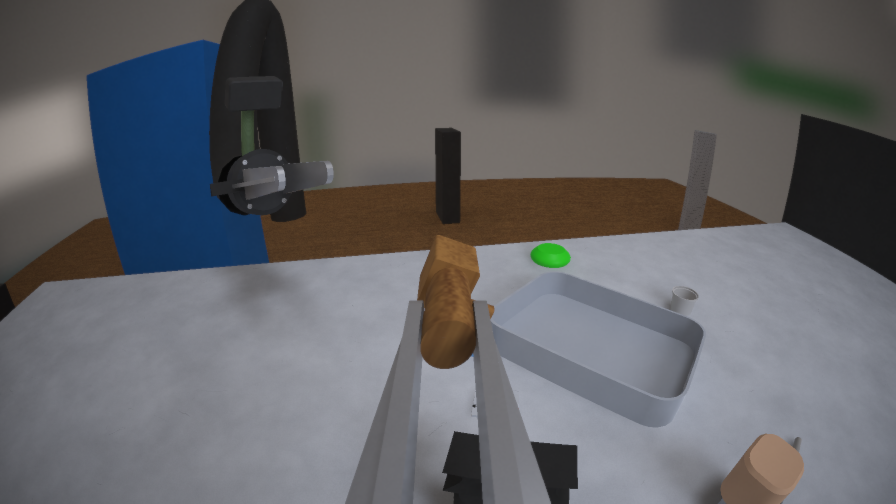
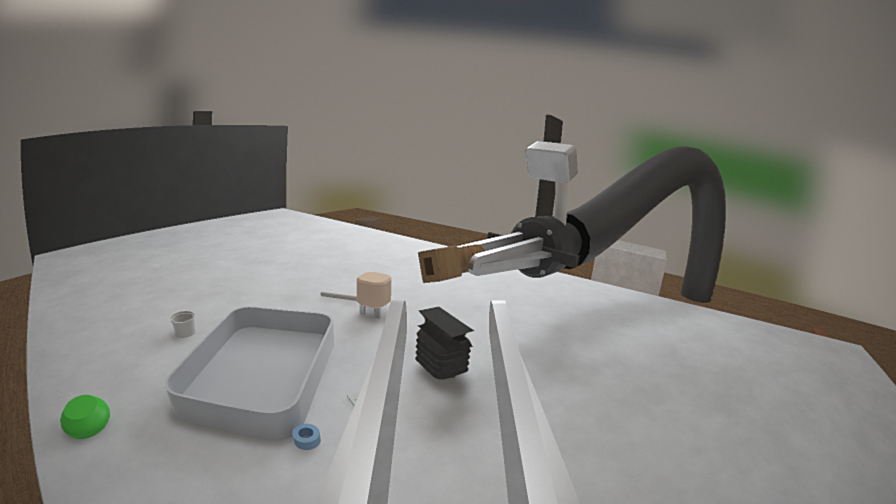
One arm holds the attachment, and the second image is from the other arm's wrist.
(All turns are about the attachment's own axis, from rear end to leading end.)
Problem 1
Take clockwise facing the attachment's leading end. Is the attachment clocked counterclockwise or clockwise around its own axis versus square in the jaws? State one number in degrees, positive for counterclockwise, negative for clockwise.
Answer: 21
